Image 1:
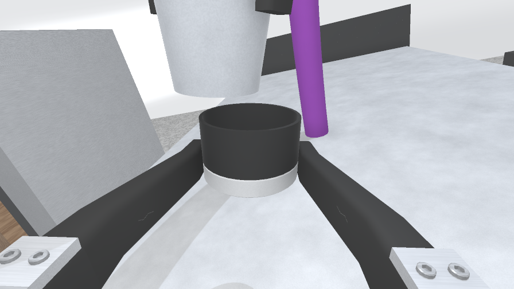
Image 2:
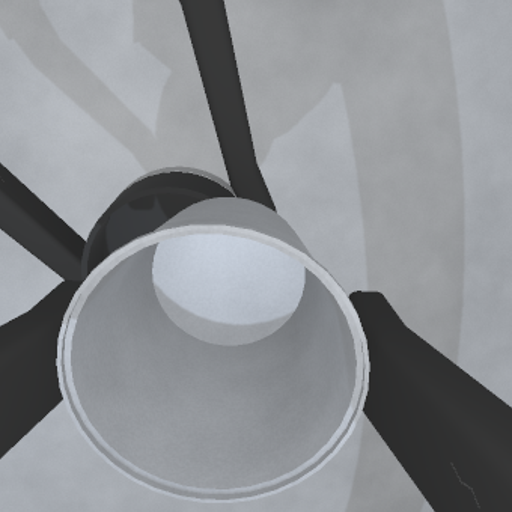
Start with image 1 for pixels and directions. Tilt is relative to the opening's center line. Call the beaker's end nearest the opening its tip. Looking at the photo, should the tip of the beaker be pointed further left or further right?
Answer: It should be pointed further right.
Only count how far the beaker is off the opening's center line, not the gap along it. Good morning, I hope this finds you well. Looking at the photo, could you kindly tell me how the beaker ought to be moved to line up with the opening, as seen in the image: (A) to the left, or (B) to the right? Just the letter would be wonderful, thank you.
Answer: B
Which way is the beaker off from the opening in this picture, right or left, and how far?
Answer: Left, 19.3 mm
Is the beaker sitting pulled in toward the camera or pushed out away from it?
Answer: Pushed out away from the camera, 7.5 mm.
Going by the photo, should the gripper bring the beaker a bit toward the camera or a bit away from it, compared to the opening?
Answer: A bit toward the camera, 7.5 mm.
